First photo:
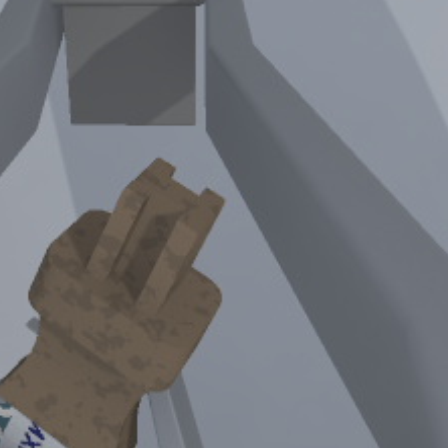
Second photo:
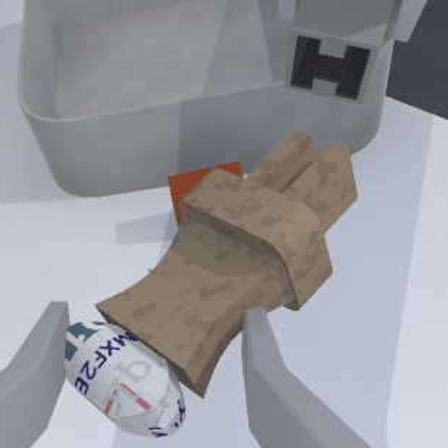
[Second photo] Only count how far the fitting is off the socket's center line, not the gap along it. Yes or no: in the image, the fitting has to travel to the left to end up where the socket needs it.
Yes

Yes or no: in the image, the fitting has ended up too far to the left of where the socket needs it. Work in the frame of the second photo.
No

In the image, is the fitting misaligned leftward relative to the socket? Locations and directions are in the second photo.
No

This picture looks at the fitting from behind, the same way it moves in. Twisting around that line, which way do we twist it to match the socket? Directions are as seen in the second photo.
Clockwise.

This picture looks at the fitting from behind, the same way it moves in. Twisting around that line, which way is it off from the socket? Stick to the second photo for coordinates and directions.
Counterclockwise.

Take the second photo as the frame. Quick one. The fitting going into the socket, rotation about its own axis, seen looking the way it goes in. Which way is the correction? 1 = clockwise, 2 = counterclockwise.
1

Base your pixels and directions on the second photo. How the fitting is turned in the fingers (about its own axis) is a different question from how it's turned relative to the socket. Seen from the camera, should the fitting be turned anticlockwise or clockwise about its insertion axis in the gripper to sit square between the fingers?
Clockwise

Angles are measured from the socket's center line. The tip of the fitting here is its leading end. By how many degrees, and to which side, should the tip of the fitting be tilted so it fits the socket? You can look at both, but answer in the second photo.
23° to the left

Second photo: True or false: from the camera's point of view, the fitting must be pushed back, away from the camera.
False

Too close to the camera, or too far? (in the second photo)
Too far.

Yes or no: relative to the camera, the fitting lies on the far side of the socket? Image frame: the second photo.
Yes
